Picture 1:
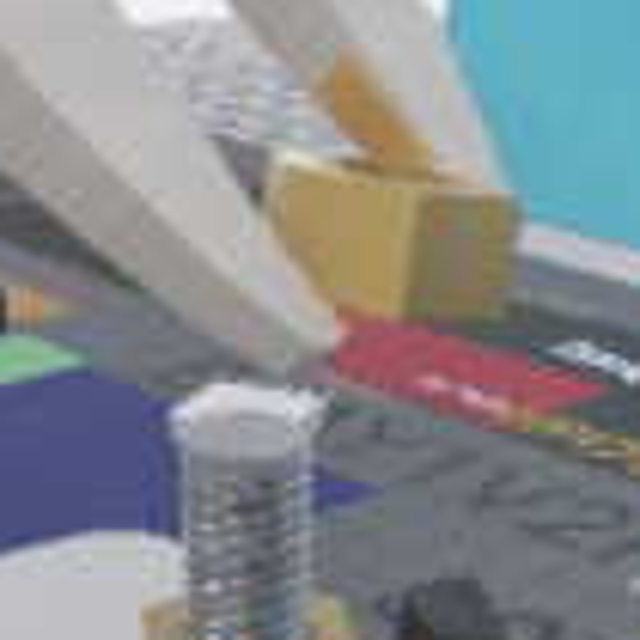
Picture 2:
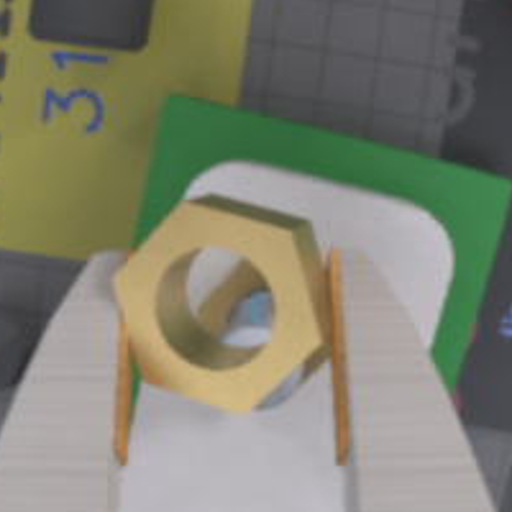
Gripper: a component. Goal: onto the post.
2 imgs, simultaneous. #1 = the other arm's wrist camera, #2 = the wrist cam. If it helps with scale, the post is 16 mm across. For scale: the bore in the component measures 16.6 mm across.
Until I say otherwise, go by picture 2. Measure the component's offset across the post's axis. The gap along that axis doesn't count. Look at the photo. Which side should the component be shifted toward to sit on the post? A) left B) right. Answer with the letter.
B

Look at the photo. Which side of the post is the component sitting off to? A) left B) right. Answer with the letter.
A

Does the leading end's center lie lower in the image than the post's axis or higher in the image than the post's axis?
higher

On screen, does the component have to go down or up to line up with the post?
Down
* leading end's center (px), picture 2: (241, 291)
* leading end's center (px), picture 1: (375, 295)
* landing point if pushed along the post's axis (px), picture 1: (370, 465)
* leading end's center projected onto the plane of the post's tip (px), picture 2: (251, 266)
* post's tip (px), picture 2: (257, 368)
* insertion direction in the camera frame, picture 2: [0.12, -0.26, 0.96]
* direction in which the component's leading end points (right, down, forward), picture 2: [0.29, -0.23, 0.93]
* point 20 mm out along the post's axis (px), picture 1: (247, 266)
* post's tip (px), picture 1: (246, 430)
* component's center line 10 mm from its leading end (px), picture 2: (221, 304)
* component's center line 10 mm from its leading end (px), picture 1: (389, 205)

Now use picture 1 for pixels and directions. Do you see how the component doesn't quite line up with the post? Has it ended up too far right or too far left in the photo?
It's ended up too far right.

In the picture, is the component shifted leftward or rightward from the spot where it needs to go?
It's shifted rightward.

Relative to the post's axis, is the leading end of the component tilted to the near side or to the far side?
near side
